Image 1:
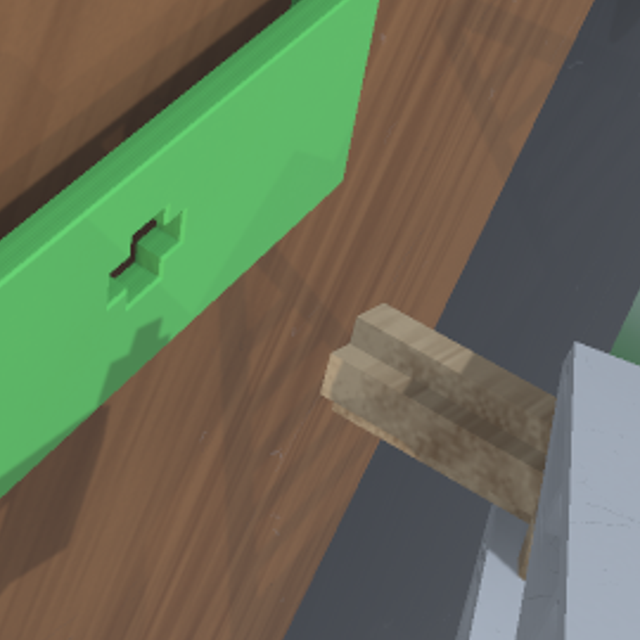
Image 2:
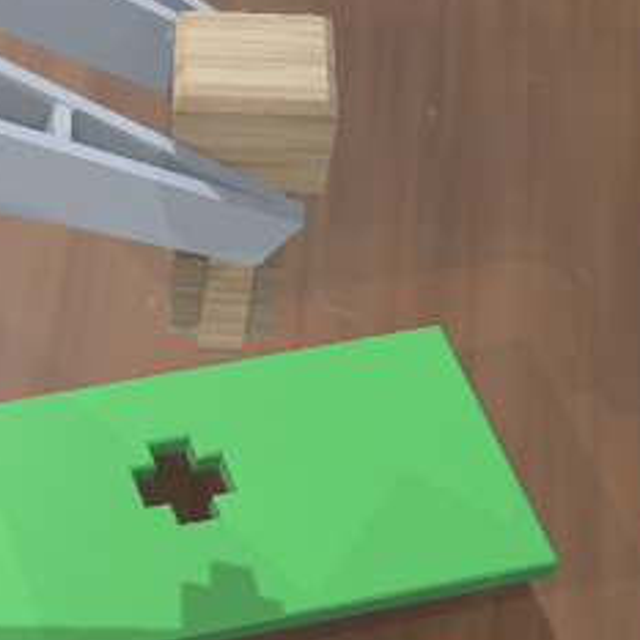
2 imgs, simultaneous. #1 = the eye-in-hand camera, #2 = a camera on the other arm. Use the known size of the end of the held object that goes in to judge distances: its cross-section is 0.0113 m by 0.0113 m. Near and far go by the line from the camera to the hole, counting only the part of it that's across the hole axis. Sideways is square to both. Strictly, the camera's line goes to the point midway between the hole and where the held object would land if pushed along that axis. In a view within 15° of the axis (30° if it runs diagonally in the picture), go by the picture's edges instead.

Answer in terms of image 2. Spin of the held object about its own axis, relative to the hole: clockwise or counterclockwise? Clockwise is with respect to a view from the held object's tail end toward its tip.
Clockwise

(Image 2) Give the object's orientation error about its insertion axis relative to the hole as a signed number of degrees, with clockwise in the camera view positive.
21°

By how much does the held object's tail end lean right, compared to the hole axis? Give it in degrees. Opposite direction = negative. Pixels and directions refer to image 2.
-7

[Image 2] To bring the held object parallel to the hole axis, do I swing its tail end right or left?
Right

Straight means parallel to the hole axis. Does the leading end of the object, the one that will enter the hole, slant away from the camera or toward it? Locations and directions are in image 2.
toward

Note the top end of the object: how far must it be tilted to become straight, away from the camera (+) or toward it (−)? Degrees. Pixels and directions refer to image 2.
-6°

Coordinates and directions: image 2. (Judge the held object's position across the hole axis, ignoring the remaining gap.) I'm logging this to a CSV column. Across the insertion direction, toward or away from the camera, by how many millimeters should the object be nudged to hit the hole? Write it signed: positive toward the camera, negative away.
4.4

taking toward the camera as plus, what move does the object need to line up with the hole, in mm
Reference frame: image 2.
+4.4 mm

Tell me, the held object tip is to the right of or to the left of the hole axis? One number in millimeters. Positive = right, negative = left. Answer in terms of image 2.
-2.3

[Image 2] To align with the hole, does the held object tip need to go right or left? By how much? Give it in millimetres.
2.3 mm right

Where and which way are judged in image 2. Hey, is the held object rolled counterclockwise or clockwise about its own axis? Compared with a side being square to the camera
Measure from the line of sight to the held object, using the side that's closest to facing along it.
Counterclockwise
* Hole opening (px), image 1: (148, 258)
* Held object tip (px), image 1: (357, 356)
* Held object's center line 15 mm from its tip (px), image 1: (477, 424)
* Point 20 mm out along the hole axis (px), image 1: (300, 357)
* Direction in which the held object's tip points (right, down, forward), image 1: [-0.84, -0.45, 0.30]
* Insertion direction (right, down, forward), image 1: [-0.84, -0.53, 0.15]
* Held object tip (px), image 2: (218, 322)
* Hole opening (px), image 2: (185, 479)
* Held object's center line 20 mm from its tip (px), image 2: (236, 191)
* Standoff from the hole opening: 26.1 mm
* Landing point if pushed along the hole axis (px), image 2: (176, 445)
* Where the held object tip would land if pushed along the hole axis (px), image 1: (154, 224)

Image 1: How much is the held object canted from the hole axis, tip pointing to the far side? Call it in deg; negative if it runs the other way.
+9
